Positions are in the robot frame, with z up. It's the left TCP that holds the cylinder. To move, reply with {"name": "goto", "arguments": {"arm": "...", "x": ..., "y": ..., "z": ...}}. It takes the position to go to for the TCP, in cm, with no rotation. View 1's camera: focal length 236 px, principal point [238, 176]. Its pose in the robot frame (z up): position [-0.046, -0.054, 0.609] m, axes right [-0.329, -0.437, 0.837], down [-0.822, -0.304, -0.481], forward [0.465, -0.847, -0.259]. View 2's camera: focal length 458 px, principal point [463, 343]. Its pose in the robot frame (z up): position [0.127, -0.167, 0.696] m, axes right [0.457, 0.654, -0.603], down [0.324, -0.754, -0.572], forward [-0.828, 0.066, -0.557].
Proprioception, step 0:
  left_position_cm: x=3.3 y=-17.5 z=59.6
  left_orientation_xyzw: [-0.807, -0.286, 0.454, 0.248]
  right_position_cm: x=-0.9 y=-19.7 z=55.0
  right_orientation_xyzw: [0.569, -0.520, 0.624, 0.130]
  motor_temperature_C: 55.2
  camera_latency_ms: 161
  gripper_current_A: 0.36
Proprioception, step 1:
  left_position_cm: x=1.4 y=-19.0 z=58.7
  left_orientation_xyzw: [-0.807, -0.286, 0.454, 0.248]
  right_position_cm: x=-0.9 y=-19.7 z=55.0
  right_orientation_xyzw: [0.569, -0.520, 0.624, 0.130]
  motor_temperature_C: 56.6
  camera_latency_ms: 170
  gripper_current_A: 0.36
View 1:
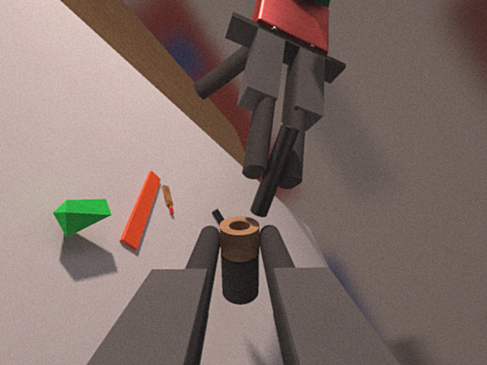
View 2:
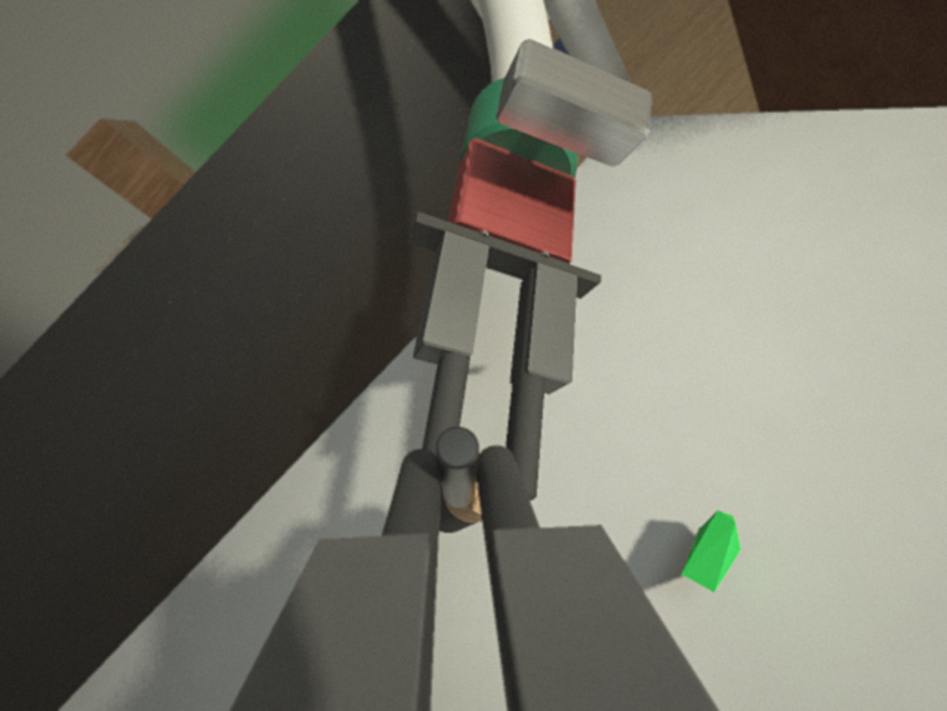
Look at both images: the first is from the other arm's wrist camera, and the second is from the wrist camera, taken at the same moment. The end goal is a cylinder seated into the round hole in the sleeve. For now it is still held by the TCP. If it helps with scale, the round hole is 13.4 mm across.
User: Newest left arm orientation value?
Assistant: [-0.807, -0.286, 0.454, 0.248]
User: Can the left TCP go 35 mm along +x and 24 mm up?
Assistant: {"name": "goto", "arguments": {"arm": "left", "x": 4.9, "y": -19.0, "z": 61.1}}
